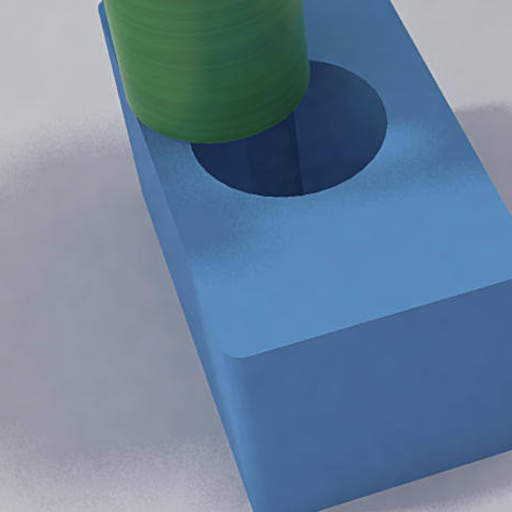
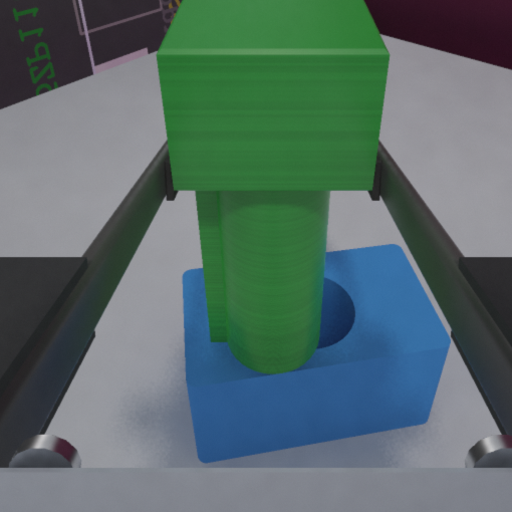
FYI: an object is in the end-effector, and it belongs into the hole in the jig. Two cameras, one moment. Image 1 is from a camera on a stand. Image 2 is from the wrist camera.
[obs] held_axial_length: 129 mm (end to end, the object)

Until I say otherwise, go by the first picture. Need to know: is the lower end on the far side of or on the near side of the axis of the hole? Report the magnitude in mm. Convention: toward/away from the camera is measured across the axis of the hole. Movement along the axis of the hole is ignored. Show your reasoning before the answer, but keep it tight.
The first picture: lower end at [217, 78], hole at [288, 125]
The second picture: lower end at [273, 331], hole at [309, 308]
Let g be the gap along the axis, d the offset away from the first picture's camera, and s the offset to the right in the first picture
s ≈ -12.3 mm
In the first picture it looks 10.6 mm out along the axis: 0.74 g + 0.68 d + 0.02 s = 10.6
In the second picture it looks -13.6 mm across the axis (right is positive): -1.0 d - 0.09 s = -13.6
Solving: g = 1.1 mm, d = 14.7 mm
Final answer: far side, 14.7 mm

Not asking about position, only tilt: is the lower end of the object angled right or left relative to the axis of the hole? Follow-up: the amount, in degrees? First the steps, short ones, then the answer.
Lower end at [217, 78]
10 mm back along its center line: [210, 37]
If it were straight, that would be at [210, 37]
The difference has a component of 0.0 px right
At about 5.24 px/mm, that's 0.0 / 5.24 = 0.0 mm
Its back end leans asin(0.0 / 10) = 0° that way
Final answer: 0°

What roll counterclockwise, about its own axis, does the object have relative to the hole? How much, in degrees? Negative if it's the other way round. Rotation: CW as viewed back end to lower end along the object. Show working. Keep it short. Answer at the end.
Across its lower end, its midline runs from [125, 91] to [308, 65]
Matched to the hole, that would run from [127, 101] to [305, 55]
So it's rolled about 10° clockwise
Final answer: -10
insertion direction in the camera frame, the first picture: [0.04, 0.60, 0.80]
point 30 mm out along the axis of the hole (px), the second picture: [311, 256]
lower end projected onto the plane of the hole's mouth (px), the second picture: [273, 333]
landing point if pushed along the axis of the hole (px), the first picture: [218, 82]
